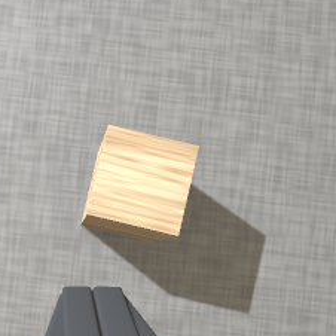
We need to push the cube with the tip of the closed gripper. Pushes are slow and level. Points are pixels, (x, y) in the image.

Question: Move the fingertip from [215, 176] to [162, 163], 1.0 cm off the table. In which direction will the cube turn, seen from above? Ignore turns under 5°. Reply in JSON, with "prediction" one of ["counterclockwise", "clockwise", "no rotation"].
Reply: {"prediction": "counterclockwise"}

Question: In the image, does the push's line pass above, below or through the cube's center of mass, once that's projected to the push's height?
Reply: Above it

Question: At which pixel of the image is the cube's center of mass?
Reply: [133, 189]
